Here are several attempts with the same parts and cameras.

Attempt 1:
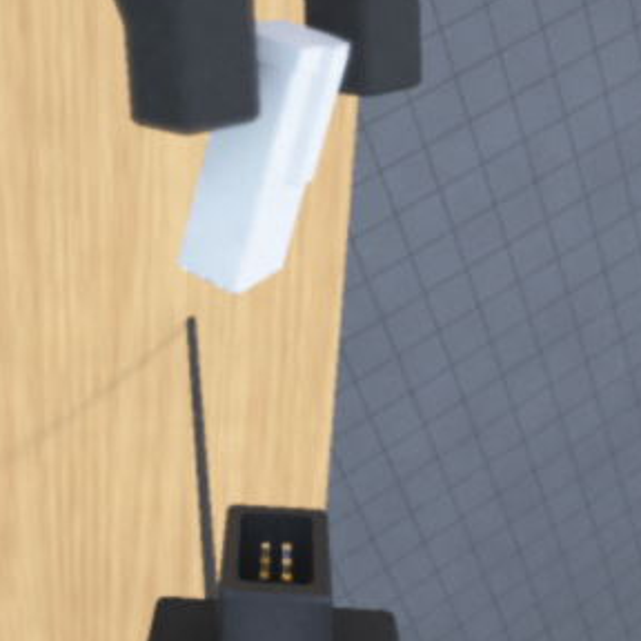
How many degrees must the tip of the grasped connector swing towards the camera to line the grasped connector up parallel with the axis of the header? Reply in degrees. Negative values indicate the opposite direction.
4
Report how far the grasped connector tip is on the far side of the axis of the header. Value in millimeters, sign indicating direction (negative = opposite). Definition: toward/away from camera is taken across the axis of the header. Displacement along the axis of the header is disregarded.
1
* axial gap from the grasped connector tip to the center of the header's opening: 27 mm

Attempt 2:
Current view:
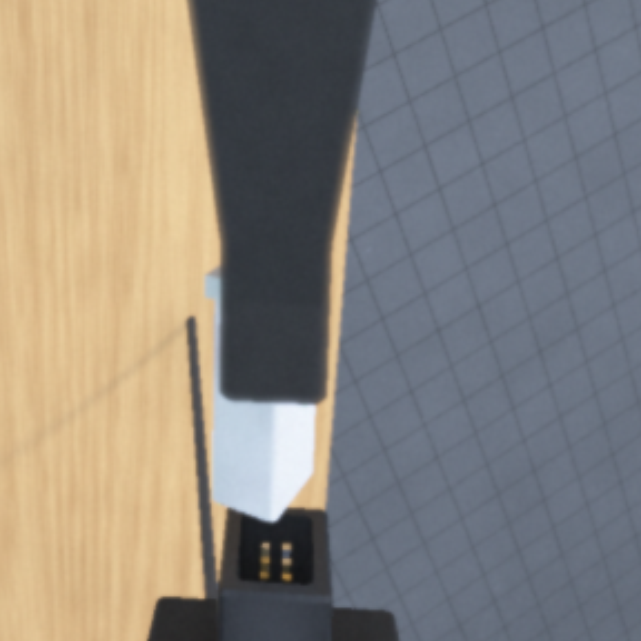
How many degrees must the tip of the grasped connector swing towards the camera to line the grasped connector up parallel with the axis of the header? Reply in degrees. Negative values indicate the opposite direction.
0
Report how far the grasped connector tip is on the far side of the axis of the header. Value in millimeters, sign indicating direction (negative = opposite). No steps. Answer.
0
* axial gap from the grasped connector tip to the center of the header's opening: 6 mm

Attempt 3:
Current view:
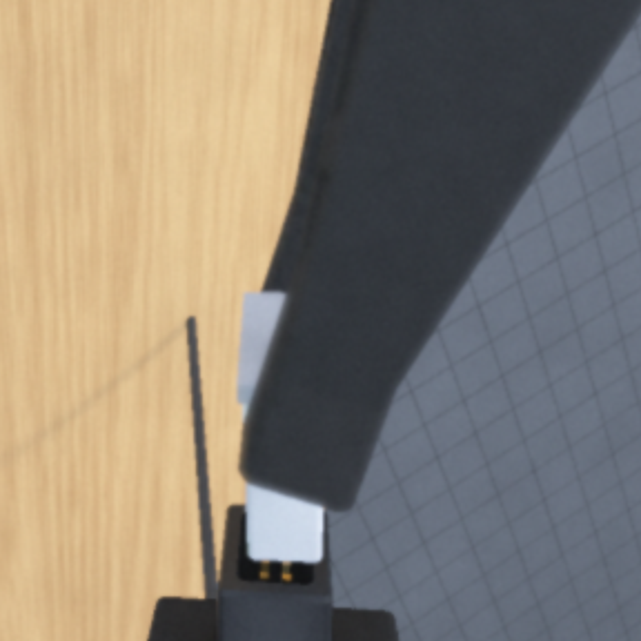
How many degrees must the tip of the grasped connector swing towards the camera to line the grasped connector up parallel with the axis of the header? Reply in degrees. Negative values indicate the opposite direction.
18
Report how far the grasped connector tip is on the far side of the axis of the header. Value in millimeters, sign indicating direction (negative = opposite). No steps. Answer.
-1
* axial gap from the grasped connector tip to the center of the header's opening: 4 mm
